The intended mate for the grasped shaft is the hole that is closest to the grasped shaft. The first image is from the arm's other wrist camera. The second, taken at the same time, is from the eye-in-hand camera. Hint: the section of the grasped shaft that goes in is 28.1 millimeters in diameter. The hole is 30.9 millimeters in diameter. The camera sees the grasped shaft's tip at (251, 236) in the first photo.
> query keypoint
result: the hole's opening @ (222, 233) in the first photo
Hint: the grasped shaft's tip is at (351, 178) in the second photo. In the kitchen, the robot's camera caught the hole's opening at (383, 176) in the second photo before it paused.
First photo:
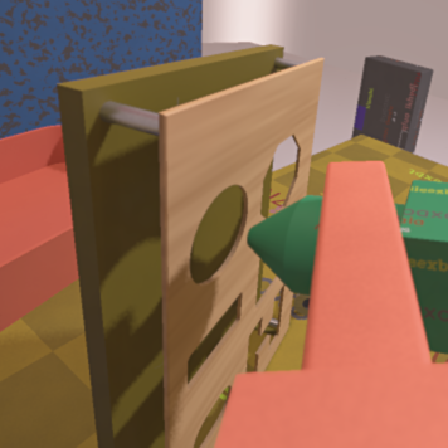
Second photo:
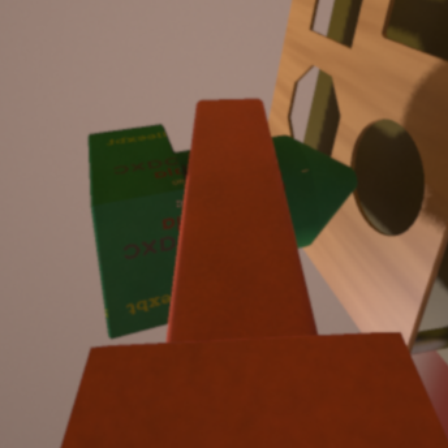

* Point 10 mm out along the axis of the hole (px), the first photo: (252, 243)
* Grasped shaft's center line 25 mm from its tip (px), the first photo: (330, 246)
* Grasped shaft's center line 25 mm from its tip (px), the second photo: (263, 195)
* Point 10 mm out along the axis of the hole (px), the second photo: (351, 176)
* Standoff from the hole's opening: 9.0 mm
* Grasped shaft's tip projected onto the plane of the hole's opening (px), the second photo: (379, 177)
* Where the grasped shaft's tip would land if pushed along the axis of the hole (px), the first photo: (224, 228)
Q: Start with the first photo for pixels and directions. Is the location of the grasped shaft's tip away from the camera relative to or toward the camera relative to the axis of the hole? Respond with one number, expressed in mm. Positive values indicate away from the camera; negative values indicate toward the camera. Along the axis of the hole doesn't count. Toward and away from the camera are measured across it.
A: +0.3
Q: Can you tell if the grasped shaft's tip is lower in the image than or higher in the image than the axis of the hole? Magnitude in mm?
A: 1.8 mm higher
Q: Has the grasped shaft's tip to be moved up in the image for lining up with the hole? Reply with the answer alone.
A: No
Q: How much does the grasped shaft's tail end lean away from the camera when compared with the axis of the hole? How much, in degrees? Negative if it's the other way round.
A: -6
